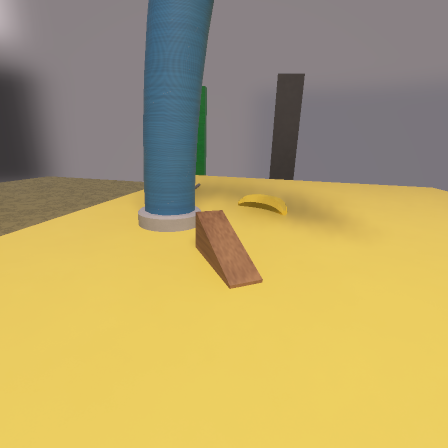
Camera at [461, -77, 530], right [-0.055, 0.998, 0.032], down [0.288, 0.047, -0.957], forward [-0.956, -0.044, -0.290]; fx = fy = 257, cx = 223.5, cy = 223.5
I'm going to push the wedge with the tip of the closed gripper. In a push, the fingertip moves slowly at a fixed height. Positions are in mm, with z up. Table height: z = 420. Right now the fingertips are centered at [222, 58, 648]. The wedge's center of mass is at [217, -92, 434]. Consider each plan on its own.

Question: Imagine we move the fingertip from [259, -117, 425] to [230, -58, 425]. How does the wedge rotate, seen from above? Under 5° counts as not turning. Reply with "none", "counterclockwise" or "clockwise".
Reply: counterclockwise

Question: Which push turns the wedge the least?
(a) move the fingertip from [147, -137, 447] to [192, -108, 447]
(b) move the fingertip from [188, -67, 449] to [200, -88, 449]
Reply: (a)

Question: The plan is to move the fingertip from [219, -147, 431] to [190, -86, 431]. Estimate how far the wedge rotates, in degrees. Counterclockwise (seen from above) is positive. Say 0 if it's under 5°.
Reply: -35

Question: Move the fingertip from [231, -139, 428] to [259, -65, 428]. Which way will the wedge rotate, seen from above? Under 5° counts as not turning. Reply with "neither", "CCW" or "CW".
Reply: CCW

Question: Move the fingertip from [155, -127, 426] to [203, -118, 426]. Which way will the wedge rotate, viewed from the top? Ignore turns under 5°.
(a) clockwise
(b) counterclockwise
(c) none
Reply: b

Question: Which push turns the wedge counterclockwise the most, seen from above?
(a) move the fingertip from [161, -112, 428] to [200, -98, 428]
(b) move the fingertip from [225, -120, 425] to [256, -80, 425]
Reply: (b)
